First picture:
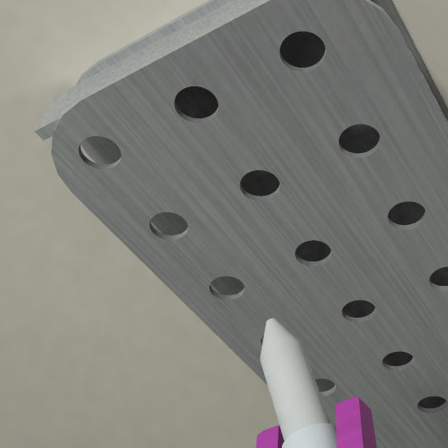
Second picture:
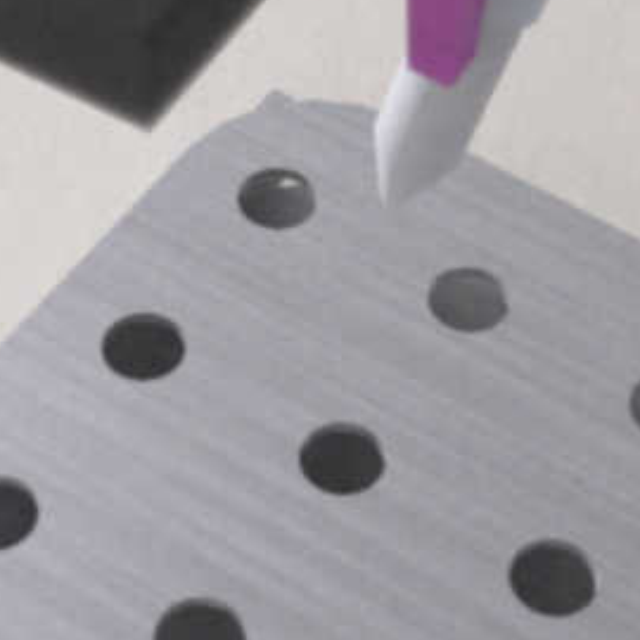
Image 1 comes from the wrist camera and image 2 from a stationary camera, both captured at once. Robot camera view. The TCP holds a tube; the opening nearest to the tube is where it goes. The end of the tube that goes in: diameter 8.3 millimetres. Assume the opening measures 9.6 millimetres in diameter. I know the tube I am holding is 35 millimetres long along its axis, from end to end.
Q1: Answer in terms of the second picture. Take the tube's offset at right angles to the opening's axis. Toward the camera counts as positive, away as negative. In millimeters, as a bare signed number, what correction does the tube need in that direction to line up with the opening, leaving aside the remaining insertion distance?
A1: 2
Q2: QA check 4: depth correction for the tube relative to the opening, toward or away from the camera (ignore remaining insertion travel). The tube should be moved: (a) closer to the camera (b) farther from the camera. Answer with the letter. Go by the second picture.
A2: a
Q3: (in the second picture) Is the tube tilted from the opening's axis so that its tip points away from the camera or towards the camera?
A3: towards
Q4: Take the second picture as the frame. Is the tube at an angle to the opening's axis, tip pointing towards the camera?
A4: yes
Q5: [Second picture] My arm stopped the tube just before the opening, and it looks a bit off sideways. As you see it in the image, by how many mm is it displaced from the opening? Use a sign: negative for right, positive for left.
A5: -3 mm
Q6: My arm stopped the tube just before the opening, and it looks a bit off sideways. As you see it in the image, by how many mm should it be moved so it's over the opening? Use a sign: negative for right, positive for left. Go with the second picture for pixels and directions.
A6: +3 mm
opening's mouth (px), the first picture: (259, 185)
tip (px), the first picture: (271, 321)
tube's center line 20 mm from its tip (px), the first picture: (301, 413)
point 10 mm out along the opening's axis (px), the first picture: (258, 214)
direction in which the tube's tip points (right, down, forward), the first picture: [-0.30, -0.62, 0.73]
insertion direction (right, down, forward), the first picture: [-0.02, -0.61, 0.79]
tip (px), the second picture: (392, 199)
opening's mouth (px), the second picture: (342, 458)
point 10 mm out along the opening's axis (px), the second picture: (345, 405)
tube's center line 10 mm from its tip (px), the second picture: (427, 120)
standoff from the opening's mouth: 41 mm
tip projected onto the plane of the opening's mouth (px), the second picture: (371, 445)
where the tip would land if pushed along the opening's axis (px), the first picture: (275, 185)
